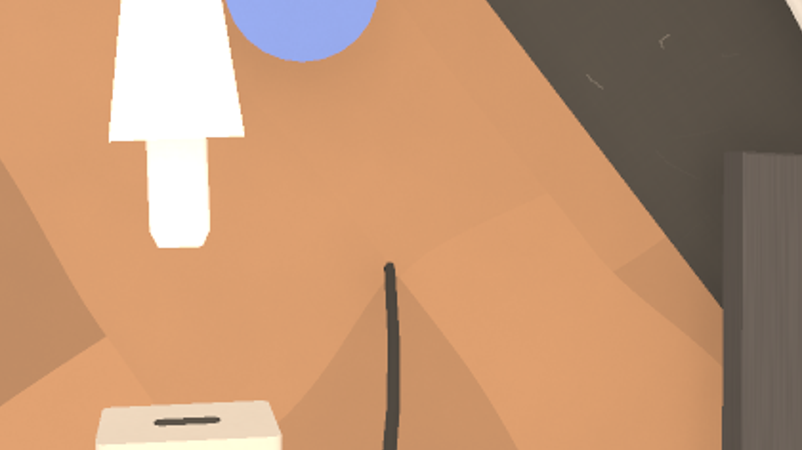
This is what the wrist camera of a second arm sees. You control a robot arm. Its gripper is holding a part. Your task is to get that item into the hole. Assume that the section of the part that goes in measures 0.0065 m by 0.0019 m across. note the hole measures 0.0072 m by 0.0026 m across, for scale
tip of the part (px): (180, 246)
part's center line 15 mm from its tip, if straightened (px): (175, 106)
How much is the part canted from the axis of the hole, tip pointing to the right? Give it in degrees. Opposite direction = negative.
0
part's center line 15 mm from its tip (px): (175, 106)
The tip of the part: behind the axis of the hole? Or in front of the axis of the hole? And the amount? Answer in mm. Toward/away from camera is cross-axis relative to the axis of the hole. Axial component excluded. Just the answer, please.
0.0 mm
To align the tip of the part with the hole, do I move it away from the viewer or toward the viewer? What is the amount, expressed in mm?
0.0 mm
